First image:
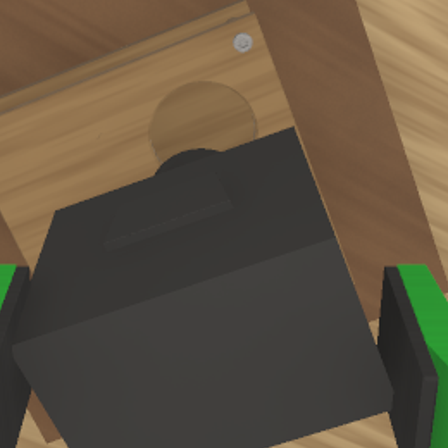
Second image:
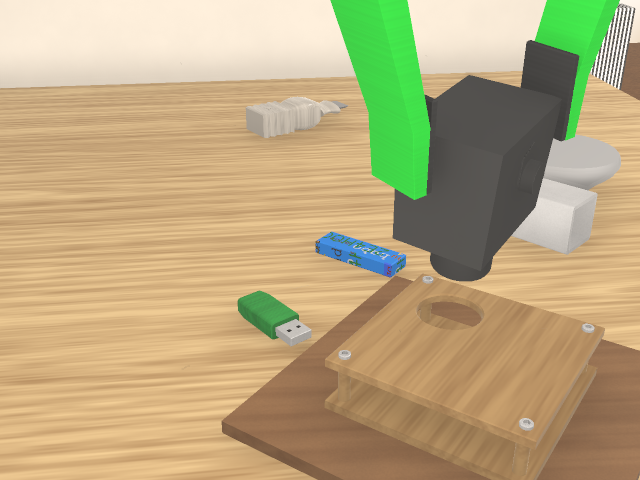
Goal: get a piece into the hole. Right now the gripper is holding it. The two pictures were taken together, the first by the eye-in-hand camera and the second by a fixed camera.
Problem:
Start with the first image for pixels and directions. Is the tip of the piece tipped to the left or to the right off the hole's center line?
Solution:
Right
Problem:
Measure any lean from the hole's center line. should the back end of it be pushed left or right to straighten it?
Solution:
right
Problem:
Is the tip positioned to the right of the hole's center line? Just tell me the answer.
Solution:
No
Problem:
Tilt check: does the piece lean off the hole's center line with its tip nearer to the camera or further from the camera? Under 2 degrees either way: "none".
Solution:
Nearer
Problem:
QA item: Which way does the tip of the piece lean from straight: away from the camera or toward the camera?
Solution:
The tip leans 6.1° toward the camera.
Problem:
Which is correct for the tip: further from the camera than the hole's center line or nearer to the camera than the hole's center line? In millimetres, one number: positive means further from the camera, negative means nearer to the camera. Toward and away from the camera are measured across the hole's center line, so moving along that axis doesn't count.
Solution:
+5.3
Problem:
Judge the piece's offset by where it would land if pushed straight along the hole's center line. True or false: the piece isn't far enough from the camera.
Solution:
False
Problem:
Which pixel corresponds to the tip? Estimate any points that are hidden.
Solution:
(200, 192)
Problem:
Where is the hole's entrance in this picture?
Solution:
(203, 134)
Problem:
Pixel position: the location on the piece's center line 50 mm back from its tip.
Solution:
(206, 321)
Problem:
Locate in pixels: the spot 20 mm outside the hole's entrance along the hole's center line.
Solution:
(209, 160)
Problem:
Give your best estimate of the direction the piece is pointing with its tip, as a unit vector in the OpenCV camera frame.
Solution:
[-0.03, -0.44, 0.90]
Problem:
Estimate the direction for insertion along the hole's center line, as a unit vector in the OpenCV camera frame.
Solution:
[-0.08, -0.33, 0.94]
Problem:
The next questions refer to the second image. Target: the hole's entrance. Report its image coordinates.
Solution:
(449, 310)
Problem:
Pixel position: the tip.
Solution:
(460, 264)
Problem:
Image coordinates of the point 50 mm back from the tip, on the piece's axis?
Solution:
(477, 151)
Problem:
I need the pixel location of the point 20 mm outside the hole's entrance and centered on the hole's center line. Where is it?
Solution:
(453, 269)
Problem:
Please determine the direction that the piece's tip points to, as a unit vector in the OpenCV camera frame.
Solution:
[-0.03, 0.83, 0.55]
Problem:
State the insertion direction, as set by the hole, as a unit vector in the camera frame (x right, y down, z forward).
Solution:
[0.00, 0.90, 0.44]
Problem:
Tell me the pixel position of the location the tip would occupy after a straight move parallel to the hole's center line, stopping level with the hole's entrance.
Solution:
(454, 318)
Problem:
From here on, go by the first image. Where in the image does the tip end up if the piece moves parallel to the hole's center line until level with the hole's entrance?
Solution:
(193, 155)
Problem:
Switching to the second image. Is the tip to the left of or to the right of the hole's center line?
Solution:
Right
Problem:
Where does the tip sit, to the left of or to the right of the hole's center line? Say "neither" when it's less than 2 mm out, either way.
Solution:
Right
